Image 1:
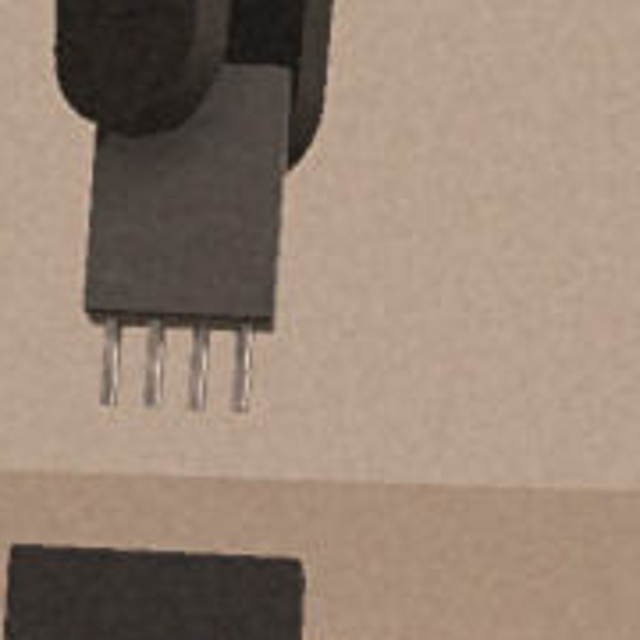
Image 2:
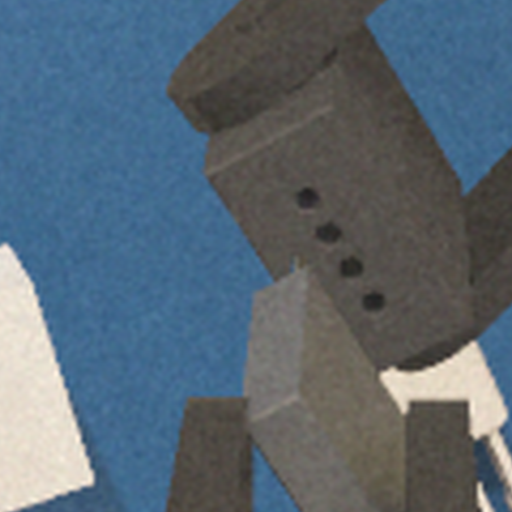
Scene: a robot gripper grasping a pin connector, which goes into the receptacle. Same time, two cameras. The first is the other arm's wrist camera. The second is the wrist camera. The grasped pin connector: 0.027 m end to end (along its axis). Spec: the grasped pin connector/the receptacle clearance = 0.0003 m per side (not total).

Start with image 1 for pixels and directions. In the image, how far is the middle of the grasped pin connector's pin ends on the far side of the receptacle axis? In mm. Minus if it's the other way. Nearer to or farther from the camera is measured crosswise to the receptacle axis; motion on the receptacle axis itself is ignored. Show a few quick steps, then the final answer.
Image 1: tip at (174, 407), receptacle at (162, 559)
Image 2: tip at (335, 318), receptacle at (340, 253)
Let g be the gap along the axis, d the offset away from image 1's camera, and s the offset to the right in image 1
s ≈ 0.2 mm
In image 1 it looks 12.1 mm out along the axis: 0.99 g - 0.11 d = 12.1
In image 2 it looks -0.2 mm across the axis (right is positive): -0.79 d - 0.62 s = -0.2
Solving: g = 12.2 mm, d = 0.1 mm
Final answer: +0.1
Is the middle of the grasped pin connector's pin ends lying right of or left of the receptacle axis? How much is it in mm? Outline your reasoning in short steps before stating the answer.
Tip at (174, 407), receptacle at (162, 559)
Gap along the axis ≈ 12.2 mm
Pushed straight in, it lands at (164, 559)
Its miss has a component of 2.5 px right
Scale that way ≈ 12.63 px/mm
Offset = 2.5 / 12.63 = 0.2 mm
Final answer: 0.2 mm right
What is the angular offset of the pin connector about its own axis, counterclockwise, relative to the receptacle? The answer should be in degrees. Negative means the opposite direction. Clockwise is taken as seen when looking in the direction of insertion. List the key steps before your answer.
Across its tip, its midline runs from (101, 403) to (247, 411)
Matched to the receptacle, that would run from (101, 403) to (247, 411)
So it's rolled about 0°
Final answer: 0
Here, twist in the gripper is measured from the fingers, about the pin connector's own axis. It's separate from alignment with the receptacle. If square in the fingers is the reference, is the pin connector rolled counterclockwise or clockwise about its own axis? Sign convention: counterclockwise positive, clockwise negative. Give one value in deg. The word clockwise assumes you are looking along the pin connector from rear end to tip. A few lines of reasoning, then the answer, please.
Across its tip, its midline runs from (101, 403) to (247, 411)
Square in the fingers, that would run from (115, 411) to (235, 403)
So it's rolled about 30° counterclockwise
Final answer: +30
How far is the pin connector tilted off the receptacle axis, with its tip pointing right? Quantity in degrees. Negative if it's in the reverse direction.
0
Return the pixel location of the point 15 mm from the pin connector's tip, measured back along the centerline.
(186, 221)
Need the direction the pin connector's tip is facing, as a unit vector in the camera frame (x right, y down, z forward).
[-0.07, 1.00, -0.04]
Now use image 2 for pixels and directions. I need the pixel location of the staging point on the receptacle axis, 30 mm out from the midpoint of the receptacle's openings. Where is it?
(334, 433)
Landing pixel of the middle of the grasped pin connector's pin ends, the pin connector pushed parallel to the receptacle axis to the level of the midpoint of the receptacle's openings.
(338, 251)
